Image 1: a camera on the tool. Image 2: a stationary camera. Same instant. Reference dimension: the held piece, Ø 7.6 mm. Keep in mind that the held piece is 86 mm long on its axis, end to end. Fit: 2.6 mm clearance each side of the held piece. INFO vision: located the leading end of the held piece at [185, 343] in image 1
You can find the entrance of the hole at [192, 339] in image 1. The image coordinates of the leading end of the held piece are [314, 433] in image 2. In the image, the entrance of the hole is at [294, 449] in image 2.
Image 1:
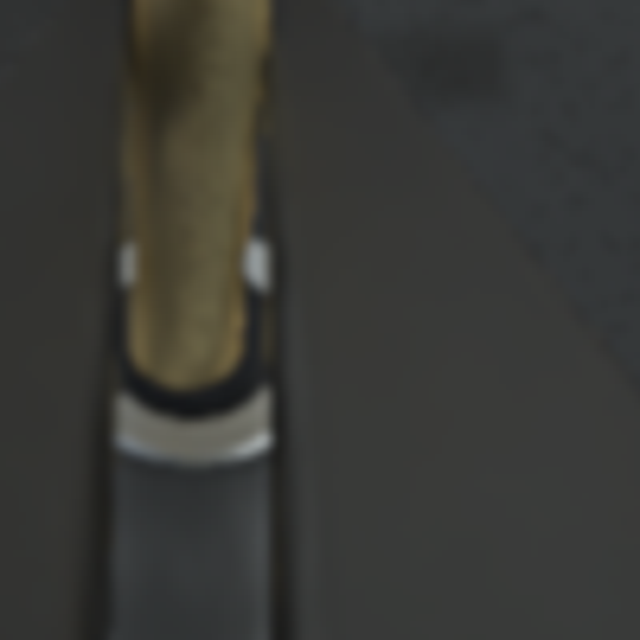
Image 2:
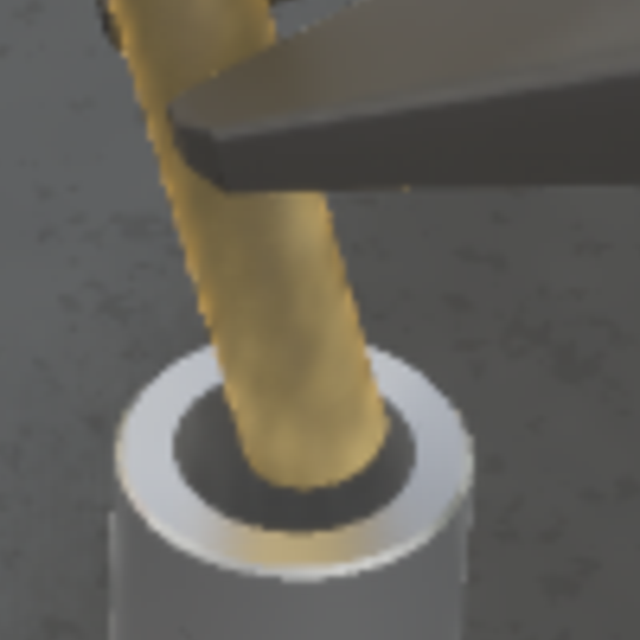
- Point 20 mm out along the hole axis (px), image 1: [197, 216]
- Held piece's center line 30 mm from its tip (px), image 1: [199, 39]
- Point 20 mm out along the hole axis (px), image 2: [307, 164]
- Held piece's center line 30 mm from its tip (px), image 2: [201, 42]
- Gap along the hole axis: 1 mm
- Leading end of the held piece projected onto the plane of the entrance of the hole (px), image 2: [313, 451]
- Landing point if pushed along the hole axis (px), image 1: [184, 350]
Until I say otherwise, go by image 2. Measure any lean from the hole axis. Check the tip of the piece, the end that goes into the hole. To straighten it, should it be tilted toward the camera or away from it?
Toward the camera
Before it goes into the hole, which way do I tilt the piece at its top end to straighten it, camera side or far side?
Far side
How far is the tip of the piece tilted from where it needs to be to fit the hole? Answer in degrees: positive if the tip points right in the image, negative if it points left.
+13°
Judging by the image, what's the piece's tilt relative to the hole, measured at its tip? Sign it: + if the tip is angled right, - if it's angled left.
13°
